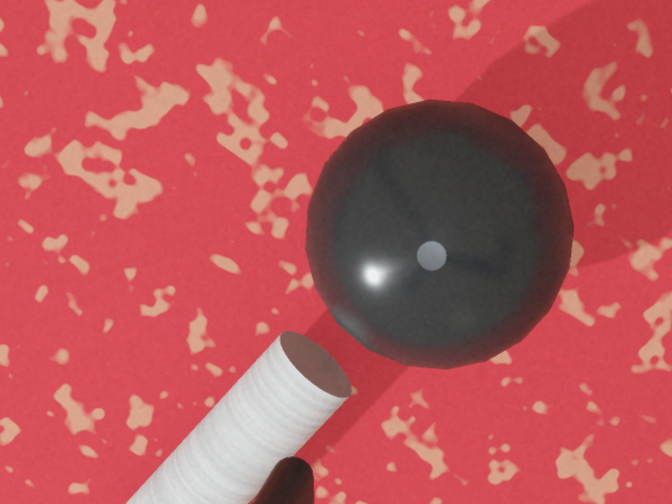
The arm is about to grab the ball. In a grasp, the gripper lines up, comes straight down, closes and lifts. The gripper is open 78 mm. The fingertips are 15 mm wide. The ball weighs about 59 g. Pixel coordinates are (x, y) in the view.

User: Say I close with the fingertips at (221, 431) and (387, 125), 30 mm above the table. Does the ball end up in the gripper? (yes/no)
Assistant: no
